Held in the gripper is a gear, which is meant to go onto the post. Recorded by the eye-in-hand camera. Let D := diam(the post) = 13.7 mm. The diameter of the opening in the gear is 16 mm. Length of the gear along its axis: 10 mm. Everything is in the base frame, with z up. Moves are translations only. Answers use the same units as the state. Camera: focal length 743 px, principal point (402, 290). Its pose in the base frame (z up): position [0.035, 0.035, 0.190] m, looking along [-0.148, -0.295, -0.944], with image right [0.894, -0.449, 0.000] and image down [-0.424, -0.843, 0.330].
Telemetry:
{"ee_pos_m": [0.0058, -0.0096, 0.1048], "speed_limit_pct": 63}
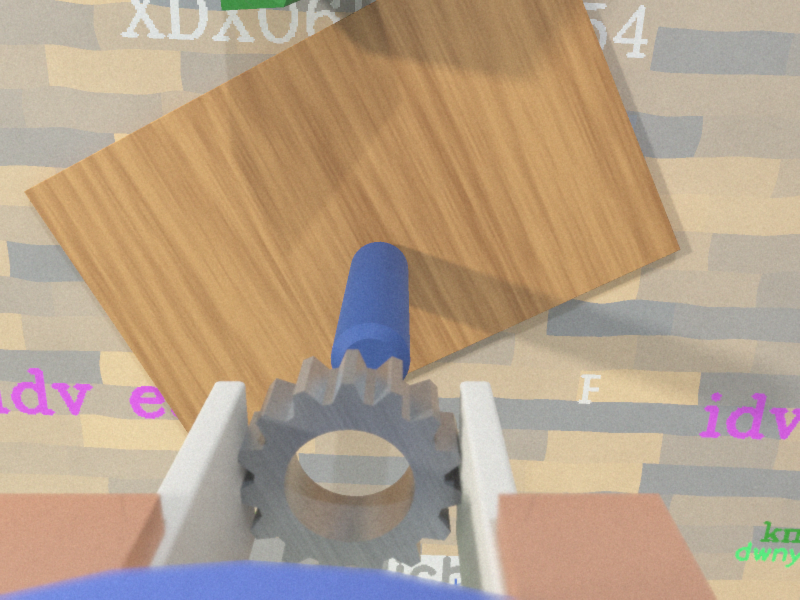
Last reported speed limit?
63%
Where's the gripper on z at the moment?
0.1048 m
